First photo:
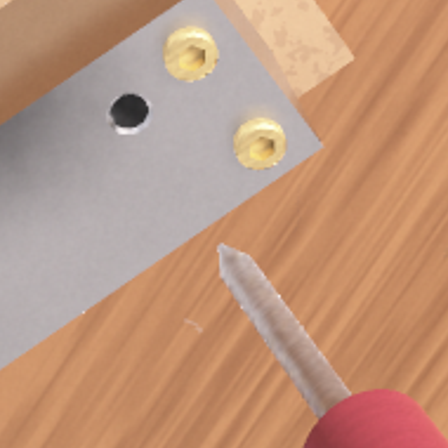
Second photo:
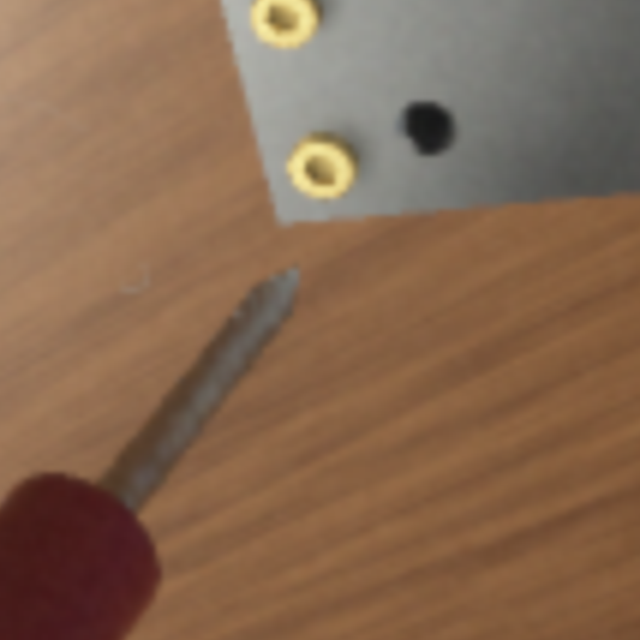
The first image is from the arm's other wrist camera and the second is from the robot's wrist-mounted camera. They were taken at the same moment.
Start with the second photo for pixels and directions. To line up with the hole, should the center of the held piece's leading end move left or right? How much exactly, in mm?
right, 3.8 mm
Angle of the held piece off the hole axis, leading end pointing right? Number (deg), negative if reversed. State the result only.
+6
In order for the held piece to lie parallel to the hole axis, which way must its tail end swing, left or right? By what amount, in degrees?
right, 6°
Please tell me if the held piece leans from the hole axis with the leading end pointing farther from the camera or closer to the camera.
closer
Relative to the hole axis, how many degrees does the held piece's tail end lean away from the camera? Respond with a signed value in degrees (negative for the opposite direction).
+5
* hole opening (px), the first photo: x=130, y=113
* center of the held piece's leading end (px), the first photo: x=220, y=245
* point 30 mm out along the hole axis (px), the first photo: x=182, y=256
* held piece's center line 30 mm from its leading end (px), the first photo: x=332, y=403
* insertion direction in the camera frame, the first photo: [-0.31, -0.42, 0.85]
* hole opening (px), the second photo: x=426, y=128
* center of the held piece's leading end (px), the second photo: x=297, y=269
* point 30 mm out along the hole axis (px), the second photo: x=344, y=293
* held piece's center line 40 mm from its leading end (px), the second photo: x=61, y=570
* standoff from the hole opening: 29.3 mm
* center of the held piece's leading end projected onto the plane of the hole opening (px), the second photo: x=382, y=111
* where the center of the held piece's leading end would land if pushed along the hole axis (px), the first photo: x=164, y=108
